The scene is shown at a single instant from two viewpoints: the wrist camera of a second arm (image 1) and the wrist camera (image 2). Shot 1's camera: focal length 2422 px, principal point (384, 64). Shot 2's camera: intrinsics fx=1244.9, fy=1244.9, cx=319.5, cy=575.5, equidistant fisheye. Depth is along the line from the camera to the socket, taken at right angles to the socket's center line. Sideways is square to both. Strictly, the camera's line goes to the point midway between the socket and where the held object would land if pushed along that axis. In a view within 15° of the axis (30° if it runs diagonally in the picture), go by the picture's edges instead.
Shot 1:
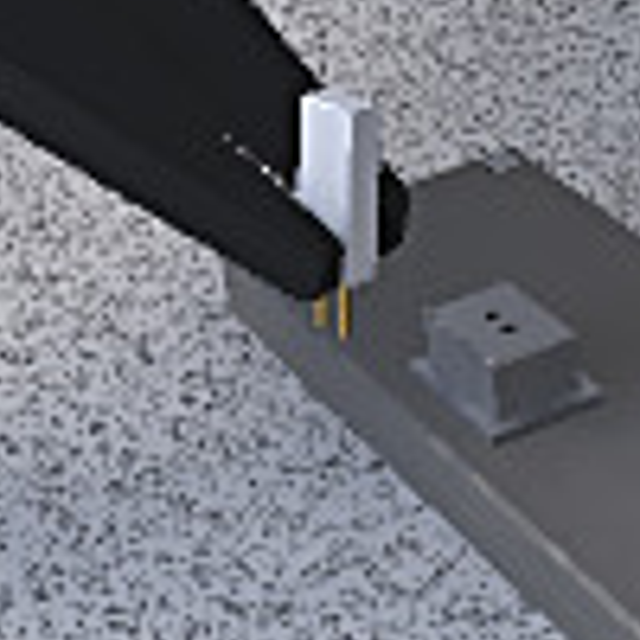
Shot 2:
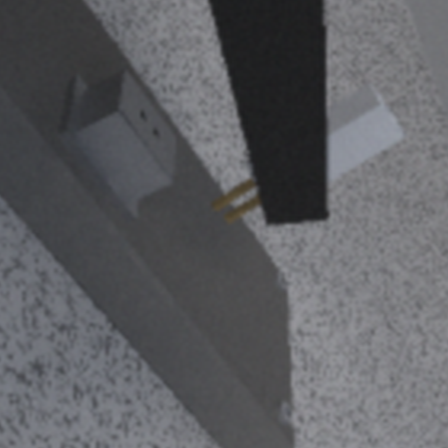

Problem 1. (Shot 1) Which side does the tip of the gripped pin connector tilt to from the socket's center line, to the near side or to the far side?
Near side

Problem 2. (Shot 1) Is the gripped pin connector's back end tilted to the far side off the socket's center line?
Yes

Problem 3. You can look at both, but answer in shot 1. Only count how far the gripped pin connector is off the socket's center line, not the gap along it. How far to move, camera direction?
15.1 mm away from the camera.

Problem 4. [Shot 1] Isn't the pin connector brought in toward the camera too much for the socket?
Yes

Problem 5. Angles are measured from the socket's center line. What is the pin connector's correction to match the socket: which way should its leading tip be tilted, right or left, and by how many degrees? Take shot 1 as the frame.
Right, 7 degrees

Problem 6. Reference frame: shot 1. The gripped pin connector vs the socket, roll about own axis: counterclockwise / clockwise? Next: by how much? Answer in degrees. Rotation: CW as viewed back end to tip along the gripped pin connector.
Hard to tell from this view: probably between 3 degrees clockwise and 37 degrees counterclockwise. I'd look again from closer, or from another side.

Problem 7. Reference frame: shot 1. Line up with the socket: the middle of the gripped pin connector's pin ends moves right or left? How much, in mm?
Right, 19.3 mm

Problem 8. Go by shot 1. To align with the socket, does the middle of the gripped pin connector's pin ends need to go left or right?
Right
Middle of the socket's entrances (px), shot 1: (500, 321)
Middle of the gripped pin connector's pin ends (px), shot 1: (334, 330)
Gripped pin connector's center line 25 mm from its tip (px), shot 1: (340, 120)
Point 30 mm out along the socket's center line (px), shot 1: (485, 98)
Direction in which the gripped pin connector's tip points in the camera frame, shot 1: [-0.03, 0.95, 0.30]
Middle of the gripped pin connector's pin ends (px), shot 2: (220, 213)
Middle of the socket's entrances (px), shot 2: (150, 124)
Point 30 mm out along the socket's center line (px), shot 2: (326, 43)
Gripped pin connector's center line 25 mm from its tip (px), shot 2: (374, 117)
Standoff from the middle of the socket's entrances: 10.2 mm
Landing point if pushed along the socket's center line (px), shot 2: (157, 241)
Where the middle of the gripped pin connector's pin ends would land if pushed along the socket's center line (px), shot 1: (342, 406)

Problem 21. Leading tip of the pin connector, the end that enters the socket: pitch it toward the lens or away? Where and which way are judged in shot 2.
Away
